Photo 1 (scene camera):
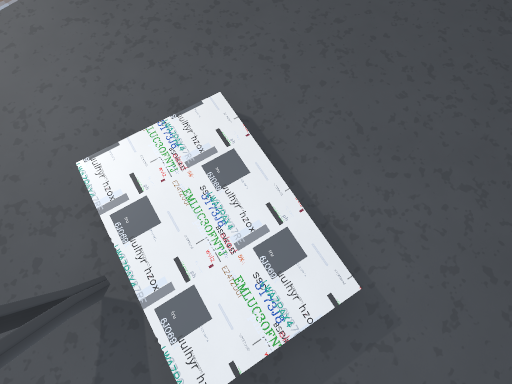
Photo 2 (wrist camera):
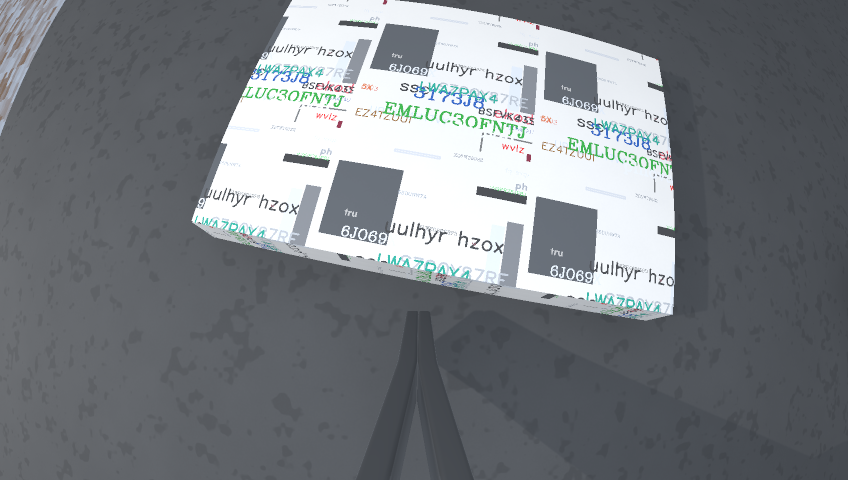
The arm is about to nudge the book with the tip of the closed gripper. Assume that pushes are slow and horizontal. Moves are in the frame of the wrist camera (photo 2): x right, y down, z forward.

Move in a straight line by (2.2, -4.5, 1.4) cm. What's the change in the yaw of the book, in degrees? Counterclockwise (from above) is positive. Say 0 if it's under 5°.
9
